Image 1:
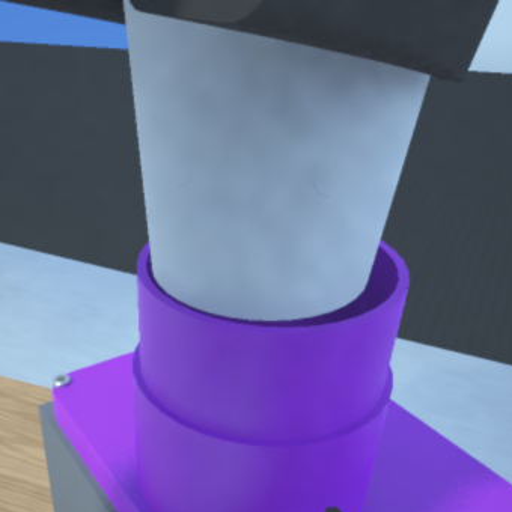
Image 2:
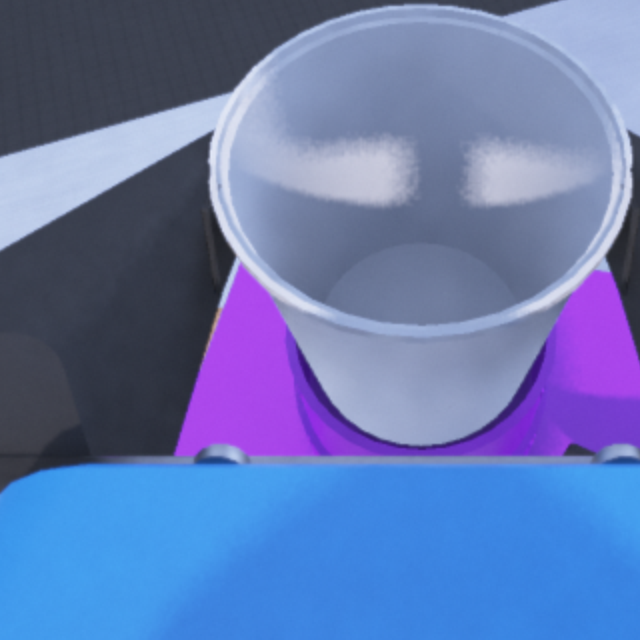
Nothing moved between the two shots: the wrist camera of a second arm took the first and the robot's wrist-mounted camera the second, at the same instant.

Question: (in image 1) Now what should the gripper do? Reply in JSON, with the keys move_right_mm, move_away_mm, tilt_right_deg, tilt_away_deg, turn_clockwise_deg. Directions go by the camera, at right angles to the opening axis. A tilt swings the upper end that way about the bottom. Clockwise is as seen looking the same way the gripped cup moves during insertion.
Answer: {"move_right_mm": 2.5, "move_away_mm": 2.8, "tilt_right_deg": 0, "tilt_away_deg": 0, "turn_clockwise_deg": 0}
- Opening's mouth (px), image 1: (268, 262)
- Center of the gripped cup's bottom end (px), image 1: (257, 265)
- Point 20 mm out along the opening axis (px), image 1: (276, 181)
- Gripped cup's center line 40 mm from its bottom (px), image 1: (273, 88)
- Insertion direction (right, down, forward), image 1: [0.04, 0.82, 0.57]
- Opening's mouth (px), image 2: (421, 319)
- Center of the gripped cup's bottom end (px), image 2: (420, 334)
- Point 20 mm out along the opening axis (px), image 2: (421, 278)
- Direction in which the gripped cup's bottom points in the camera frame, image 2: [0.00, 0.61, 0.79]
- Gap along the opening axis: 0 mm
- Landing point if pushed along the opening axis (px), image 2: (420, 334)
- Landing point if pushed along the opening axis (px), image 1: (257, 266)
